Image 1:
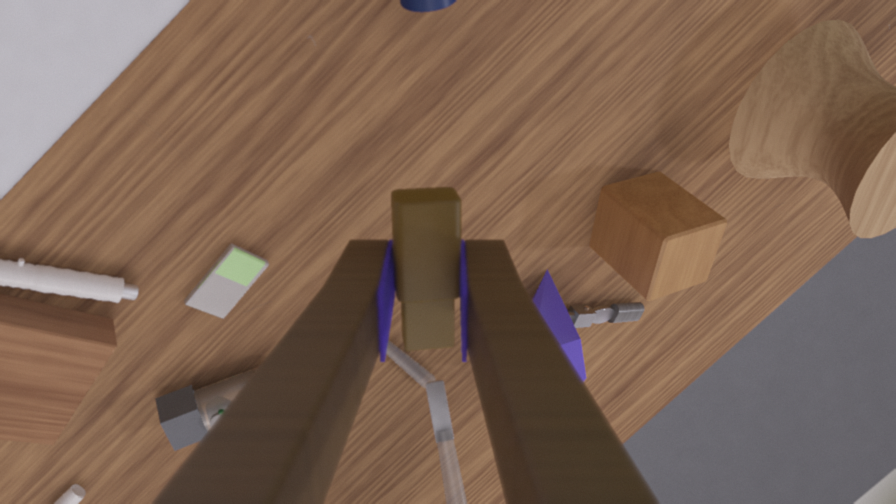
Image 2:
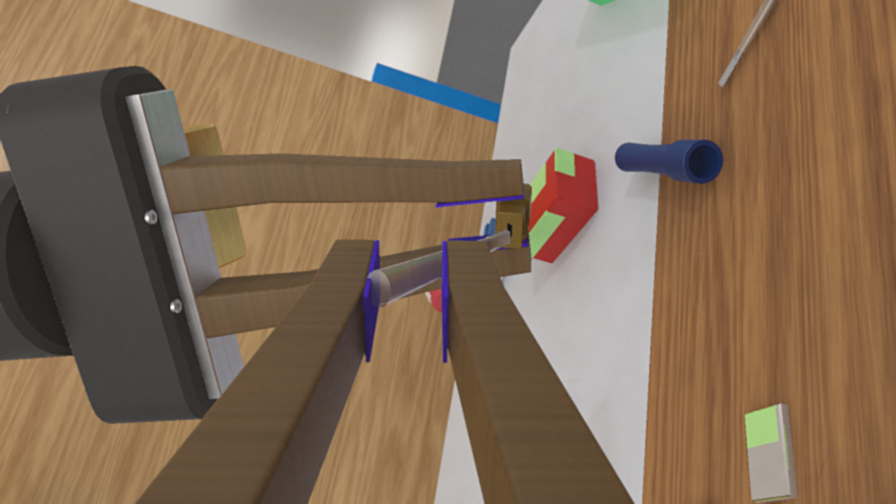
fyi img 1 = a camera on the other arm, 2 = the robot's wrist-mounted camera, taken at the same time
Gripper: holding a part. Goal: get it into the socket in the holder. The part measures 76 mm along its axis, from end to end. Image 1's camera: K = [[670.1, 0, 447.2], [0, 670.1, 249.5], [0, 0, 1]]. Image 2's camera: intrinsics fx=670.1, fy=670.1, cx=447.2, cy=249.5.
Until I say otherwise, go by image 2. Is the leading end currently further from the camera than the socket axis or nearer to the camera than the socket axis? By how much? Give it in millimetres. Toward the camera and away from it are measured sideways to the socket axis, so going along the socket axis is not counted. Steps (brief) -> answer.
Image 2: leading end at (508, 237), socket at (509, 230)
Image 1: leading end at (434, 381), socket at (427, 341)
Let g be the gap along the axis, d the offset away from image 2's camera, and s the offset to the right in image 2
s ≈ 0.0 mm
In image 2 it looks 2.0 mm out along the axis: 0.29 g + 0.96 d = 2.0
In image 1 it looks 10.1 mm out along the axis: 0.87 g + 0.13 d - 0.48 s = 10.1
Solving: g = 11.8 mm, d = -1.5 mm
Final answer: Nearer, 1.5 mm
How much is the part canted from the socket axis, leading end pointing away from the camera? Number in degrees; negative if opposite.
5
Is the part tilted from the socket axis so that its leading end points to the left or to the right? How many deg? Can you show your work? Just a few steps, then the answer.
Leading end at (508, 237)
50 mm back along its center line: (434, 266)
If it were straight, that would be at (494, 299)
The difference has a component of 66.4 px to the left
At about 4.17 px/mm, that's 66.4 / 4.17 = 15.9 mm
Its rear end leans asin(15.9 / 50) = 19° that way, so its leading end points to the right
Final answer: Right, 19 deg
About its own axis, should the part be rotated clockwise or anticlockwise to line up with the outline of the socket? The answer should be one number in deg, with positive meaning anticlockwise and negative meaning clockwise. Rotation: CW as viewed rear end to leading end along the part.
-6
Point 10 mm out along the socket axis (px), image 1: (428, 376)
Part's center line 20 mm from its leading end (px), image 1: (448, 456)
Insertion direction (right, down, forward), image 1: [0.00, -0.93, -0.37]
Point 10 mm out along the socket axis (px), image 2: (507, 240)
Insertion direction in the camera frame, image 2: [0.15, -0.31, 0.94]
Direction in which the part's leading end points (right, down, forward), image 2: [0.44, -0.16, 0.89]
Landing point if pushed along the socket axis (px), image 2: (510, 226)
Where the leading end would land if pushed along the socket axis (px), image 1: (433, 340)
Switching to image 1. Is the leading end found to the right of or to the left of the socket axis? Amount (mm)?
Right, 1.5 mm
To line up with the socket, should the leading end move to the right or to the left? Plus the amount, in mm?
Left, 1.5 mm
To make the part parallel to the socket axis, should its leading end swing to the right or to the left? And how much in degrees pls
Right, 9 deg
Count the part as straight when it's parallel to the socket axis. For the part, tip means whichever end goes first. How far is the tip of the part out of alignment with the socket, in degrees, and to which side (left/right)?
9 degrees, left
